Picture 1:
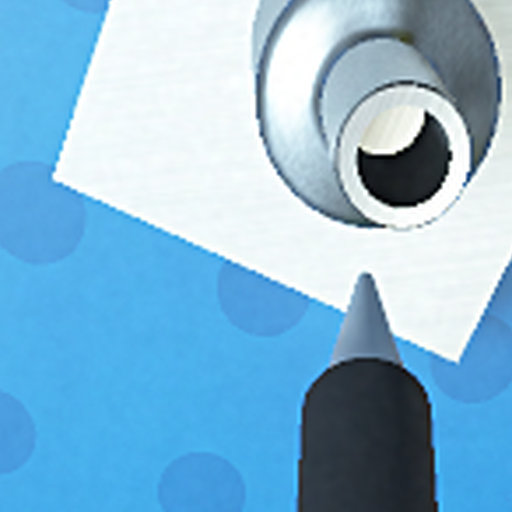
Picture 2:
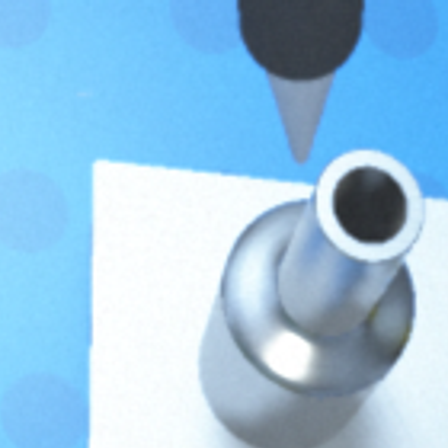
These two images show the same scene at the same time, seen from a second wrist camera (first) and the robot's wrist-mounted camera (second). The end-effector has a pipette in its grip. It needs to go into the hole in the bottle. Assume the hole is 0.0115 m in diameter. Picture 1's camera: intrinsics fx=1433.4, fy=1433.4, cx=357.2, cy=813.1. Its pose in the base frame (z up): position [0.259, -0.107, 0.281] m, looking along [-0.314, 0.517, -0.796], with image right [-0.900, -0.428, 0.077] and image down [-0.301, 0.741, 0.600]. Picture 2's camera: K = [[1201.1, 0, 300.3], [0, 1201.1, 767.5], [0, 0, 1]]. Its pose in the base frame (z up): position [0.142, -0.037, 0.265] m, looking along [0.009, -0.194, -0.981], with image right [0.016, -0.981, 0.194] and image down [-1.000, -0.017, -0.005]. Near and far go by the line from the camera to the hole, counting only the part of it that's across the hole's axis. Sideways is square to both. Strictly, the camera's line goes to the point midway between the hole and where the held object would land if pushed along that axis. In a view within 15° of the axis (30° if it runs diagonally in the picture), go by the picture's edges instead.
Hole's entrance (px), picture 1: x=404, y=158
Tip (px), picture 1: x=365, y=280
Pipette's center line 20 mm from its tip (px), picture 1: x=366, y=369
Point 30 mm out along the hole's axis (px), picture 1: x=434, y=227
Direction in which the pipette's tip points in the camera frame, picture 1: [0.00, -0.74, 0.68]
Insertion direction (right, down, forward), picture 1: [-0.08, -0.60, 0.80]
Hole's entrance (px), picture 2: x=370, y=205
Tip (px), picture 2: x=300, y=156
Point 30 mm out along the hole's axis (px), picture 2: x=433, y=88
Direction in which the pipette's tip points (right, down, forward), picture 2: [0.00, 0.00, 1.00]
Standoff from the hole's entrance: 10.6 mm
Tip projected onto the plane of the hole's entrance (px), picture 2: x=286, y=194
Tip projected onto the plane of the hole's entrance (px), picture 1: x=358, y=254
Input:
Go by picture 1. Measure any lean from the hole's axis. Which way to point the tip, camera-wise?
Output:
Away from the camera.
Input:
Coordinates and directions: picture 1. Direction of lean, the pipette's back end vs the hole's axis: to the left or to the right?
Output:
Left
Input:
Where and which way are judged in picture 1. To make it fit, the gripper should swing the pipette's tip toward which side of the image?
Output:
Left
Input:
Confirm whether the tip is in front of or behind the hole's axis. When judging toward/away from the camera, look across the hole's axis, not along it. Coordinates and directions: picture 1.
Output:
Behind
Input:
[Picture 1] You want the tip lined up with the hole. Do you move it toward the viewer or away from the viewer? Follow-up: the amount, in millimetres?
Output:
8.4 mm toward
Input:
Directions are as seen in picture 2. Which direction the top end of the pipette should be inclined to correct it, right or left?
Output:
It should be inclined to the right.
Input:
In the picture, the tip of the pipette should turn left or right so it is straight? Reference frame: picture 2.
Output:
left
